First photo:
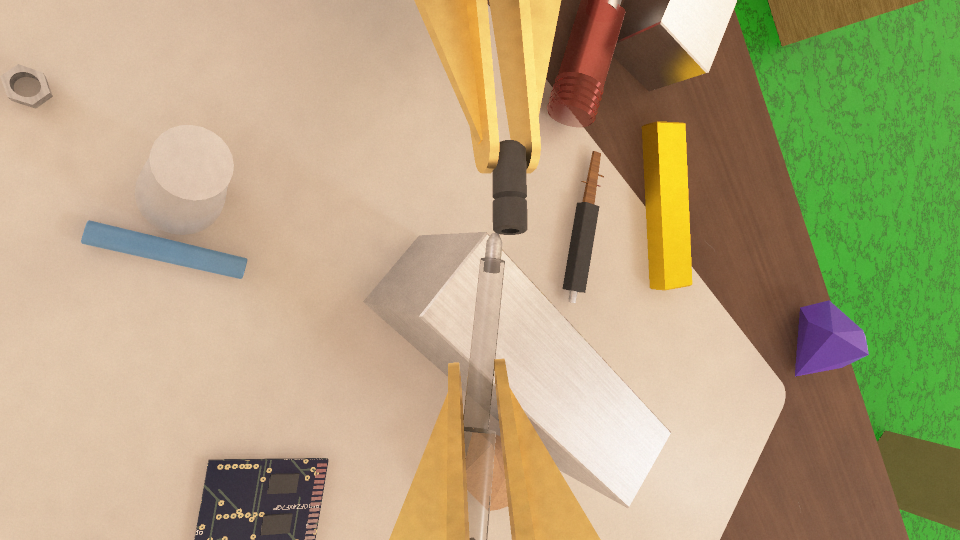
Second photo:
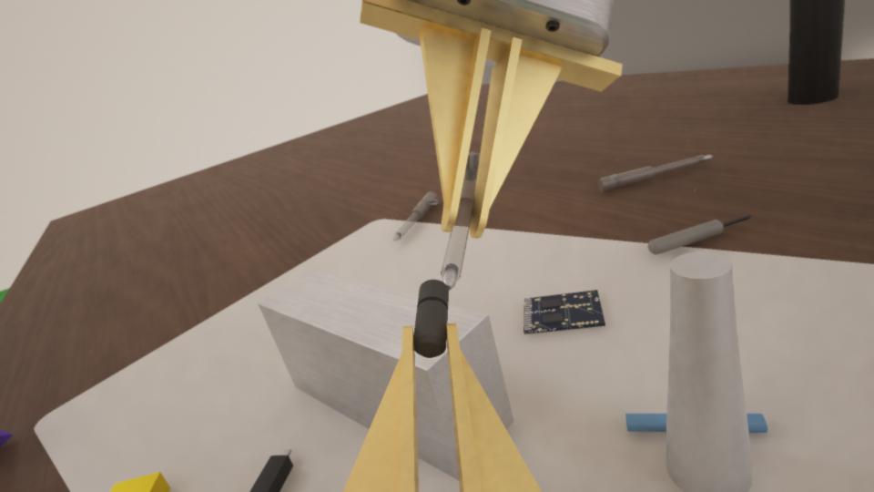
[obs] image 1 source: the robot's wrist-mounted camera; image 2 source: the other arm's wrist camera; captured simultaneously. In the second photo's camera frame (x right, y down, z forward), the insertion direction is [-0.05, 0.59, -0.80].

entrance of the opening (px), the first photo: (510, 231)
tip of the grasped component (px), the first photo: (495, 233)
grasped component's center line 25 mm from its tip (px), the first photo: (485, 330)
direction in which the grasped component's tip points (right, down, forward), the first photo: [0.10, -0.98, 0.17]
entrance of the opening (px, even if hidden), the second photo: (434, 289)
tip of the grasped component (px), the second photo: (447, 287)
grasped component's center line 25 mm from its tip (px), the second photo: (457, 243)
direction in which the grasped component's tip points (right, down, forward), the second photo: [-0.15, 0.55, -0.82]
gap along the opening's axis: 1 mm
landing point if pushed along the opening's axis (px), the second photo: (447, 290)
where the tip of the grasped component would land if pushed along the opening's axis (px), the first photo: (495, 229)
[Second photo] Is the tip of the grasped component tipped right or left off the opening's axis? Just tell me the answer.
left
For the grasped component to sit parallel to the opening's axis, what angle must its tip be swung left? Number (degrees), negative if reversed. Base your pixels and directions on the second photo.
-5.8
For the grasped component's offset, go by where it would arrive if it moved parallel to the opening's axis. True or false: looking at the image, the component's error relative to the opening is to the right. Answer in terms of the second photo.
True
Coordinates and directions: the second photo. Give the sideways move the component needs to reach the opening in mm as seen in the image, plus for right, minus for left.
-4 mm
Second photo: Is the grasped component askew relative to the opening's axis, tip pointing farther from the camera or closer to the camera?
closer
